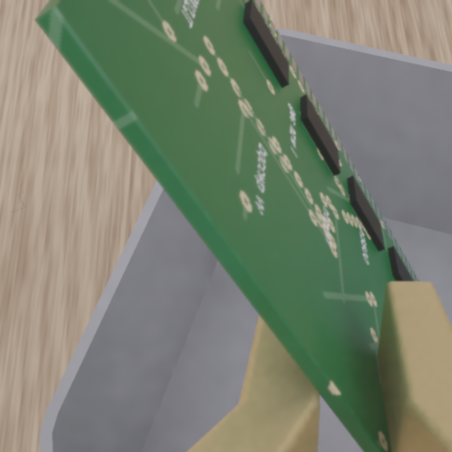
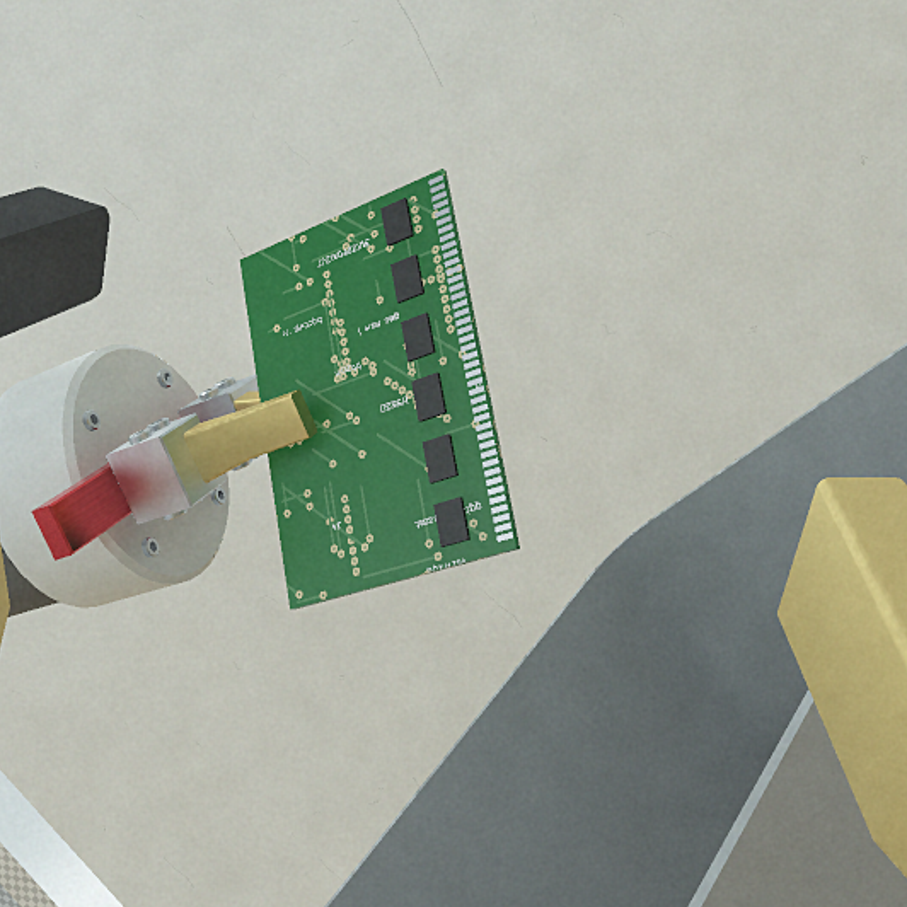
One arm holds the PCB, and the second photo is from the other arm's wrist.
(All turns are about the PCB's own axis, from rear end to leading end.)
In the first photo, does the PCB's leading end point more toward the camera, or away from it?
away
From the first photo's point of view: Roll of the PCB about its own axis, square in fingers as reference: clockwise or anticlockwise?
anticlockwise
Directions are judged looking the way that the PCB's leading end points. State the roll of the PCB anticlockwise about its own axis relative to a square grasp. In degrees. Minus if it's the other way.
29.6
